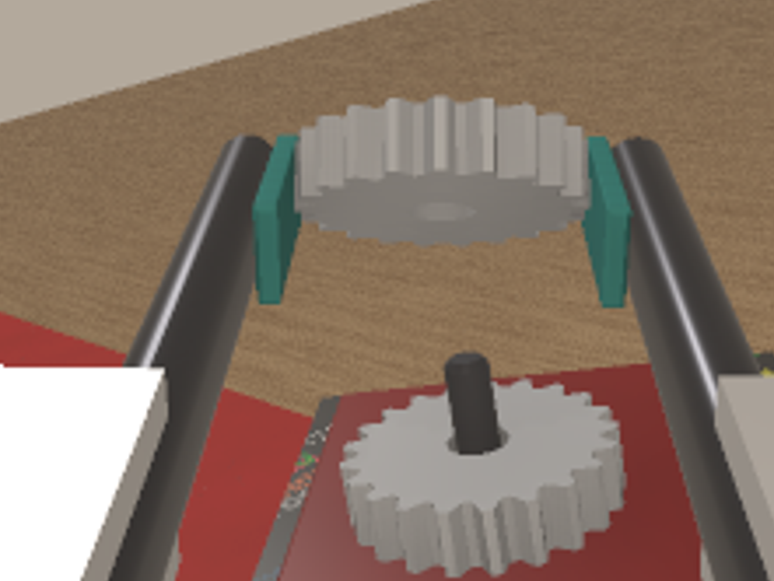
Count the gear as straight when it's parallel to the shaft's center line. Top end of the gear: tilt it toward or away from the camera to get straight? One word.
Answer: toward
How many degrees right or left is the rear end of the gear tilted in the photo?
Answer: 8° right.
